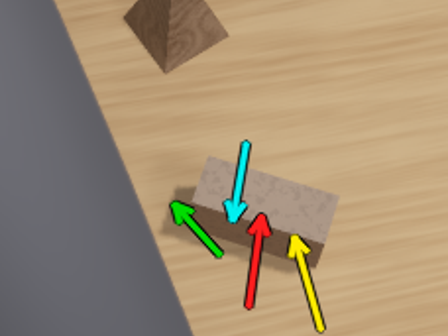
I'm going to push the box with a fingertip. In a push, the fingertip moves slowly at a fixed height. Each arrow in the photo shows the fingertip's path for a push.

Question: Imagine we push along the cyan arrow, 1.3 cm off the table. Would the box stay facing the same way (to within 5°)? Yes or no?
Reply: No
